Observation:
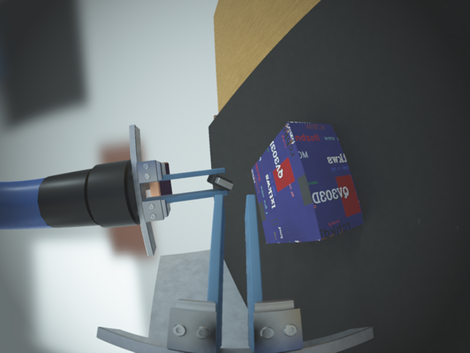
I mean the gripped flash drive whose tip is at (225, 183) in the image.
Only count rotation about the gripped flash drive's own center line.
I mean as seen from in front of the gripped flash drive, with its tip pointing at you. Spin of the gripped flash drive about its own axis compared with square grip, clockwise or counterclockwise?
Clockwise
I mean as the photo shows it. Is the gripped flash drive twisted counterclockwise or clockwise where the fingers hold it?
Clockwise
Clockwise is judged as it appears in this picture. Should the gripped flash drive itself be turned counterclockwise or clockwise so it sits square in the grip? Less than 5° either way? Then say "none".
Counterclockwise
